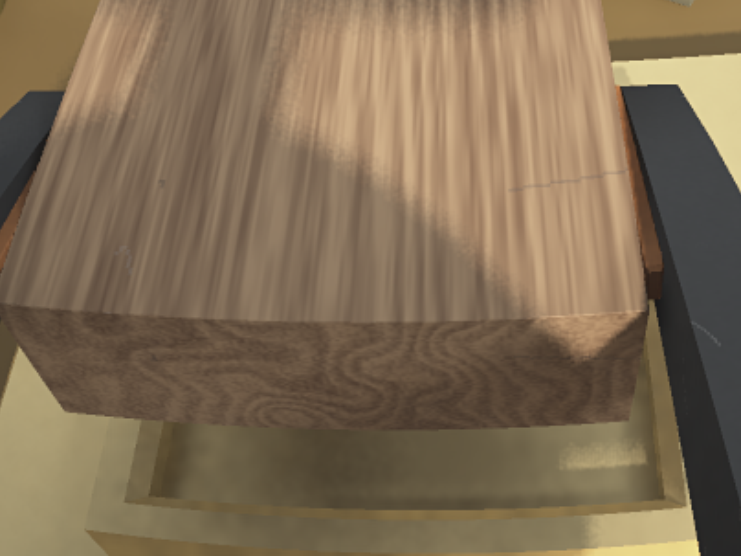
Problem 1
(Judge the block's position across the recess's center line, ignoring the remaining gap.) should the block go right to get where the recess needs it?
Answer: yes
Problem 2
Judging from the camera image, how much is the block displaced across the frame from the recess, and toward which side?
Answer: 4.5 mm toward the left
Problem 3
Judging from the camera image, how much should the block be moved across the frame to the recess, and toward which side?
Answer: 4.5 mm toward the right
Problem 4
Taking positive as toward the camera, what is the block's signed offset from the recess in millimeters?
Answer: -1.5 mm
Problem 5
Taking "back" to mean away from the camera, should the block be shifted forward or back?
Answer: forward
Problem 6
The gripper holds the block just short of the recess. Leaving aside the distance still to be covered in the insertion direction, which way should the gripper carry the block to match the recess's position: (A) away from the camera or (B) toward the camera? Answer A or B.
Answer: B
